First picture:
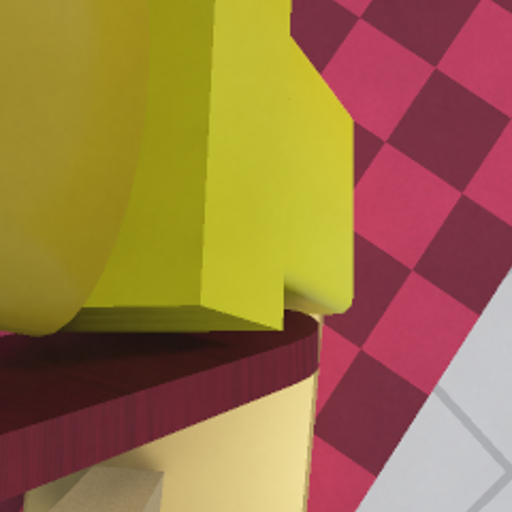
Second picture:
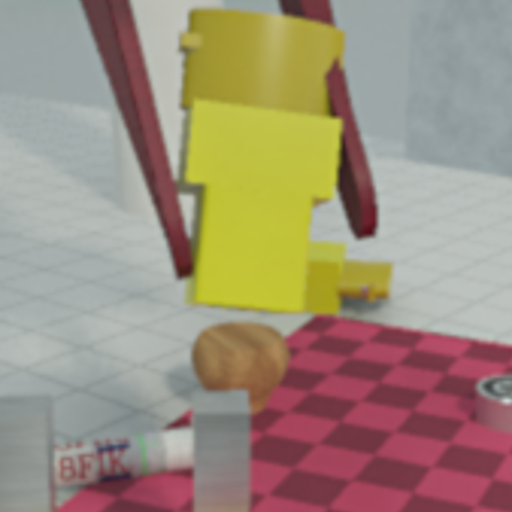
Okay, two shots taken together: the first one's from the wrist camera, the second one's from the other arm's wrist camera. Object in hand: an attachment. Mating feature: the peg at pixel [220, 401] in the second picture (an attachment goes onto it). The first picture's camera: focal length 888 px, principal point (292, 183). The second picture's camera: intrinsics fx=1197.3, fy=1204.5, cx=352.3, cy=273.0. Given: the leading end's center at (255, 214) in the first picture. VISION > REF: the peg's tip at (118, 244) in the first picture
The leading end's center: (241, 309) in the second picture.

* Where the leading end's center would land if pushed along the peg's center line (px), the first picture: (257, 231)
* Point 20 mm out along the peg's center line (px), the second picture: (221, 308)
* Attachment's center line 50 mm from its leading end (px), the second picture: (266, 43)
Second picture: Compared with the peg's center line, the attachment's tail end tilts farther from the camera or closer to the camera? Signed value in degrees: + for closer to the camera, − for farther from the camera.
-20
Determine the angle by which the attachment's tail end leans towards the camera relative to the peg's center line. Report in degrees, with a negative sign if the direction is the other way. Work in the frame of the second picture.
-20
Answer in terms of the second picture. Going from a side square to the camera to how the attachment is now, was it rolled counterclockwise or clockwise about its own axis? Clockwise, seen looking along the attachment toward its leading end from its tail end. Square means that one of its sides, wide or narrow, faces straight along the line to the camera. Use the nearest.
Counterclockwise
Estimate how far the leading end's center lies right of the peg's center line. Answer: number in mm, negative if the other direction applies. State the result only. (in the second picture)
4
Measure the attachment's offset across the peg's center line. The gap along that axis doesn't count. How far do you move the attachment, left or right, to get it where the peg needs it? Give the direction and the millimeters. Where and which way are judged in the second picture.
4 mm left
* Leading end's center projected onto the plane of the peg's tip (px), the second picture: (240, 437)
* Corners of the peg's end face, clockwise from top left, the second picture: (192, 391), (247, 390), (250, 412), (193, 413)
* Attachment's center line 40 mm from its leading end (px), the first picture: (20, 63)
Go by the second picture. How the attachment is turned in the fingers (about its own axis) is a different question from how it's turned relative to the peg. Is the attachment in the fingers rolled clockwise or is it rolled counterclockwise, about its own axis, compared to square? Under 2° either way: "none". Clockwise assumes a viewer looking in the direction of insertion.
Counterclockwise
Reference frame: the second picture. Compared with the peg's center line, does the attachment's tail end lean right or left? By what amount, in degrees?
Right, 5°
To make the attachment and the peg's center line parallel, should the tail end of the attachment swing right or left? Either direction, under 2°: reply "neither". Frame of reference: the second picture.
Left
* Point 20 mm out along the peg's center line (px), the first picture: (87, 234)
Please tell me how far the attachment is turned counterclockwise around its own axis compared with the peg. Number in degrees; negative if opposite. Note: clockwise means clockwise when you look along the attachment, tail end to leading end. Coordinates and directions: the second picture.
5
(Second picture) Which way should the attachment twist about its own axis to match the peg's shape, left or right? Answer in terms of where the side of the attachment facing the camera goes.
Left
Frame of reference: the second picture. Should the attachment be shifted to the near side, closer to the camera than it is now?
No
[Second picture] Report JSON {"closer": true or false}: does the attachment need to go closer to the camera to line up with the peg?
{"closer": false}
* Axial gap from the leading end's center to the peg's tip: 26 mm
